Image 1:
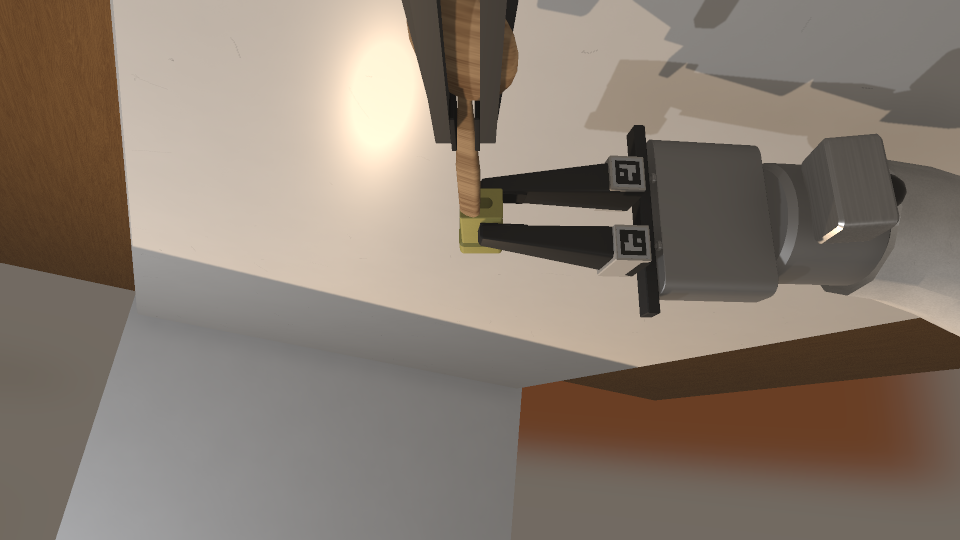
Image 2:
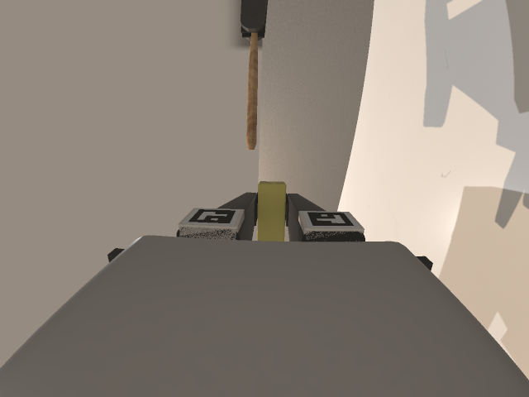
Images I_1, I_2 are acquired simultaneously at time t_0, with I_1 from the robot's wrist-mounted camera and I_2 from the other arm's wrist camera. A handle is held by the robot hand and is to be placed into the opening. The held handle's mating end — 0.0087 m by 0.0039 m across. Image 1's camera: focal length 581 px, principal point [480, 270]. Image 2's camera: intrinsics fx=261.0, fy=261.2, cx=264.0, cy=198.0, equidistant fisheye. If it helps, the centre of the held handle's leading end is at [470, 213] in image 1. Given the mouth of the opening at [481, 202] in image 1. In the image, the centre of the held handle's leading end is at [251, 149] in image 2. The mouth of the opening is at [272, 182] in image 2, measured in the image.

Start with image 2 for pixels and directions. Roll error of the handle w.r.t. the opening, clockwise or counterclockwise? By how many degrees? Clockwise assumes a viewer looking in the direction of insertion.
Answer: Clockwise, 19 degrees
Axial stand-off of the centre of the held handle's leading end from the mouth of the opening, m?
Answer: 0.018 m
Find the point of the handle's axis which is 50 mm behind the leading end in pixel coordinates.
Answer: [253, 66]
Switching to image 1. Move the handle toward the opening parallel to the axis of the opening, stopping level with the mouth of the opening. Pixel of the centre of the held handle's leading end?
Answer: [470, 228]
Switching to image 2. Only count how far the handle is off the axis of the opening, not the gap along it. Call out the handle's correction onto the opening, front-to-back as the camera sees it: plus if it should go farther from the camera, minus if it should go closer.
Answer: -5 mm
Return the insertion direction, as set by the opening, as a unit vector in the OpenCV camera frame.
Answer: [-0.02, 0.99, 0.14]
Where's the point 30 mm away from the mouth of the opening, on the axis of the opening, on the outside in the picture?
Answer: [273, 128]
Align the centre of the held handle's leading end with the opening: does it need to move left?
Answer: No
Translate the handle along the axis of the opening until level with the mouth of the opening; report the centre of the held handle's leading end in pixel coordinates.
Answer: [250, 181]
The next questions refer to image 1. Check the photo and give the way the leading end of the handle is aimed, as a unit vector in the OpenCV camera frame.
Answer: [0.00, 0.27, 0.96]
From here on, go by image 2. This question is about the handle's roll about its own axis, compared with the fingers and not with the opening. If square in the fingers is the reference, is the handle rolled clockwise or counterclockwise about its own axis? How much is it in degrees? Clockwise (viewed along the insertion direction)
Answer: Clockwise, 19 degrees
